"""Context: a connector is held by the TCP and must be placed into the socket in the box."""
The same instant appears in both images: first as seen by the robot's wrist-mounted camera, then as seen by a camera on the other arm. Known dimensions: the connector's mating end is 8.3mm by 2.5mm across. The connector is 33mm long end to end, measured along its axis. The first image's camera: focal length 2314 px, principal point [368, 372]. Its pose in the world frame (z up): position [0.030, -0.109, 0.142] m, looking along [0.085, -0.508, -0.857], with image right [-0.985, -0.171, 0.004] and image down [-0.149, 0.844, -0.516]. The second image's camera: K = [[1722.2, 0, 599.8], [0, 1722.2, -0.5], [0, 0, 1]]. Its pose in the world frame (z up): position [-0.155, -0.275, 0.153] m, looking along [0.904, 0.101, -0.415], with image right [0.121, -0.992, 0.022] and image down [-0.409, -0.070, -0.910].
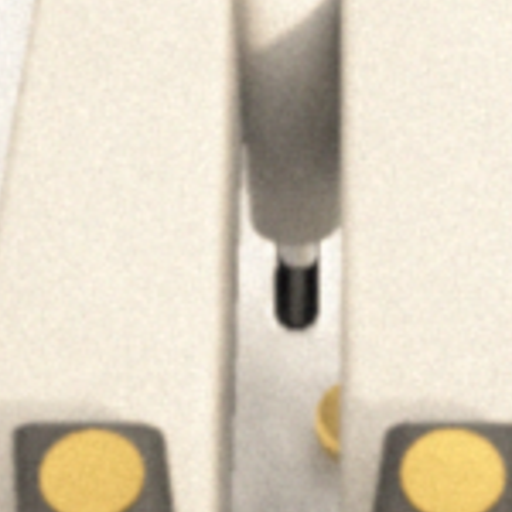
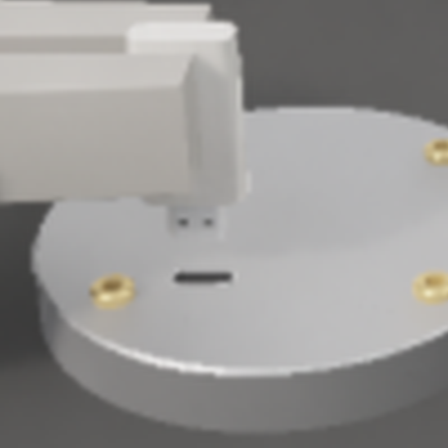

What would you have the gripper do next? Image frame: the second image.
It's lined up and straight, so guide it straight in.
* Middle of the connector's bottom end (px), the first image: [299, 216]
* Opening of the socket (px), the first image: [297, 276]
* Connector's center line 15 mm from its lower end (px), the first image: [293, 72]
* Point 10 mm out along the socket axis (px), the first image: [293, 190]
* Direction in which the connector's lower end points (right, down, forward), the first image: [0.00, 0.52, 0.86]
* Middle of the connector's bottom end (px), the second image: [198, 237]
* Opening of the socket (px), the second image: [202, 277]
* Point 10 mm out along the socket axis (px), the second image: [197, 219]
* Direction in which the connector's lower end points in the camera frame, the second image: [-0.02, 0.91, 0.42]
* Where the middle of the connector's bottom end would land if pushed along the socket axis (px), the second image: [202, 278]
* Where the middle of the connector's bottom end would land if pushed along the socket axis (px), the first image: [301, 275]
